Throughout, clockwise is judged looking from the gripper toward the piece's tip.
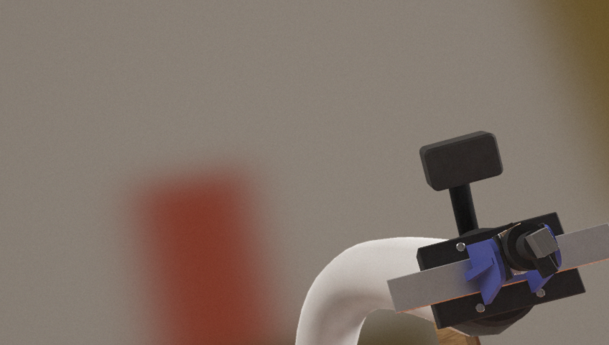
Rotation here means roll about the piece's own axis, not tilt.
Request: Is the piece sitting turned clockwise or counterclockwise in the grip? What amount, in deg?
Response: clockwise, 13 degrees
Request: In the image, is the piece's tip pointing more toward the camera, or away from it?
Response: toward
